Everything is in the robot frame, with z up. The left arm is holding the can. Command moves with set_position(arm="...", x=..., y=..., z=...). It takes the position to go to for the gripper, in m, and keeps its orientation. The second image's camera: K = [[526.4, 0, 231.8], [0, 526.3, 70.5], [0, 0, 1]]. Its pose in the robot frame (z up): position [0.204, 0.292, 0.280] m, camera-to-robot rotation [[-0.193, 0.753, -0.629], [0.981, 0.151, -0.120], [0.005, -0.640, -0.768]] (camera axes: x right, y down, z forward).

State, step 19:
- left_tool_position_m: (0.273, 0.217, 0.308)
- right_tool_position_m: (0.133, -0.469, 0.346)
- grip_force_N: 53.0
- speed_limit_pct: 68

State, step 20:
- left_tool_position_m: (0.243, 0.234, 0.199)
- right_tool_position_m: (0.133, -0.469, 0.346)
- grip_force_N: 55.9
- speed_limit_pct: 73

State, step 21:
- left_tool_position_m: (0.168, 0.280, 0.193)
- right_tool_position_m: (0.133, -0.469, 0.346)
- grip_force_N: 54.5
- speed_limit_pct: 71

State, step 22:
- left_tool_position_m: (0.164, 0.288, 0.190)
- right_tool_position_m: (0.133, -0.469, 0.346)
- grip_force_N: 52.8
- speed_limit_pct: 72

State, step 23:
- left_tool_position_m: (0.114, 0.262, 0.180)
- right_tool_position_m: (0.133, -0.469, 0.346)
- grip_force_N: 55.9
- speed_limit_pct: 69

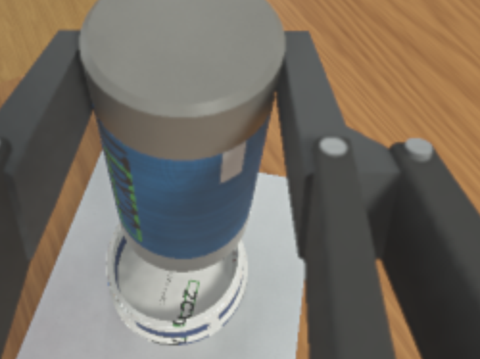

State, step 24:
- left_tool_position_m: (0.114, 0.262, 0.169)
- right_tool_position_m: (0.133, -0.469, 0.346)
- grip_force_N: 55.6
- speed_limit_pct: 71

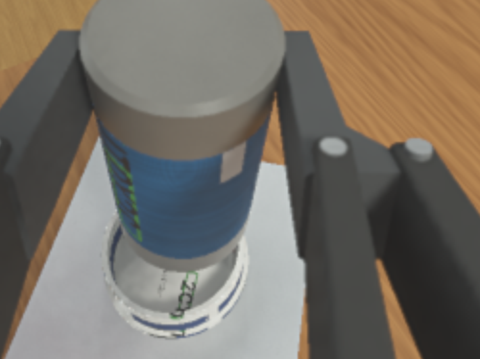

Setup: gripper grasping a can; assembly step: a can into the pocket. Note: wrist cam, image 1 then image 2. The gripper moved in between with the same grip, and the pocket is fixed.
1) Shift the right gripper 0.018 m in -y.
set_position(arm="right", x=0.133, y=-0.487, z=0.346)
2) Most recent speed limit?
71%
